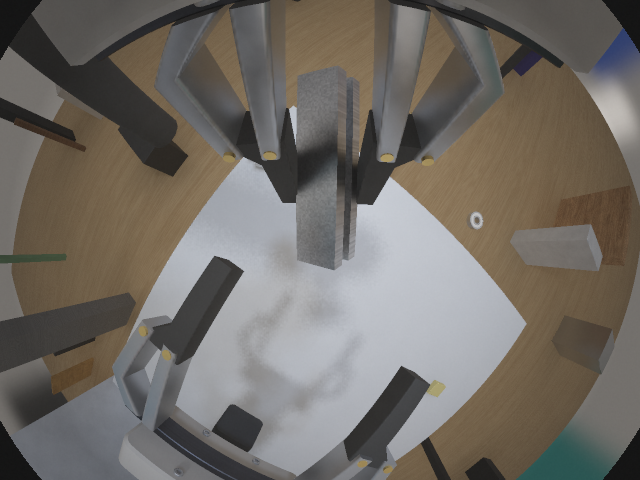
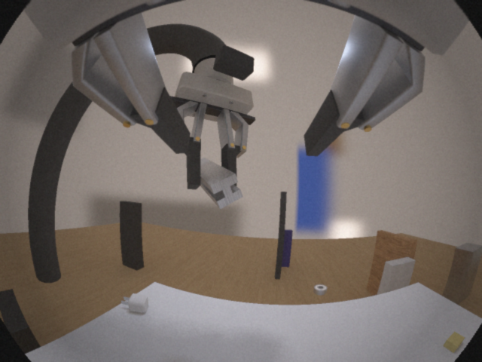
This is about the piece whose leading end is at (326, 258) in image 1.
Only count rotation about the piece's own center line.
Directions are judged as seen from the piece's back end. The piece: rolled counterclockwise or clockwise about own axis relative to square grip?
clockwise
